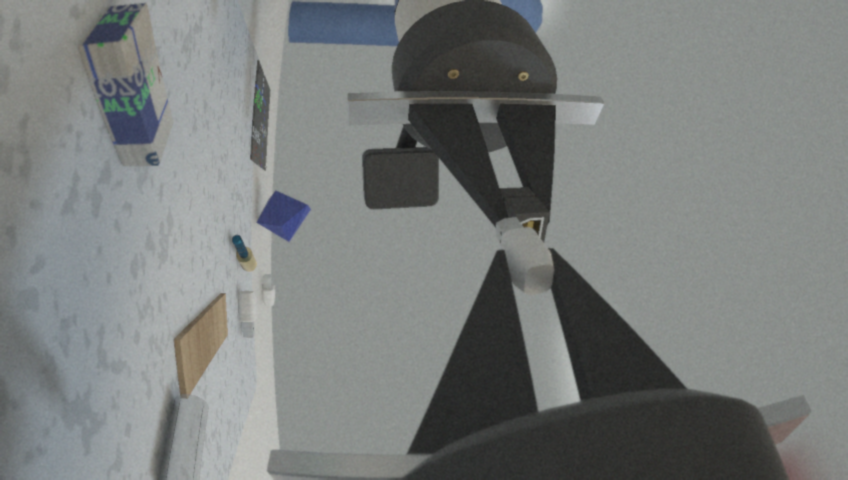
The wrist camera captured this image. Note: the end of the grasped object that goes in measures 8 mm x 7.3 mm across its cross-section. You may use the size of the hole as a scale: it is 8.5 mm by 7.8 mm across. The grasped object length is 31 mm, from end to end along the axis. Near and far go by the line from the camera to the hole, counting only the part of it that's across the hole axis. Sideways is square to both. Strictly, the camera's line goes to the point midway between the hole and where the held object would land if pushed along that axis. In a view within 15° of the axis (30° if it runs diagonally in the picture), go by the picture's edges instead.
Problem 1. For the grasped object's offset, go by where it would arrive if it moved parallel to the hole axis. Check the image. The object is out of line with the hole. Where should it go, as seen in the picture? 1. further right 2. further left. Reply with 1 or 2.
1

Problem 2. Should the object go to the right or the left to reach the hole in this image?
The right

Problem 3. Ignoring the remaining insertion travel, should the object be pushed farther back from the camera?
Yes.

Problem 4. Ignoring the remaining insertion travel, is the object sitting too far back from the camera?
No.

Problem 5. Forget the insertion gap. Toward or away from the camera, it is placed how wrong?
Too much toward the camera
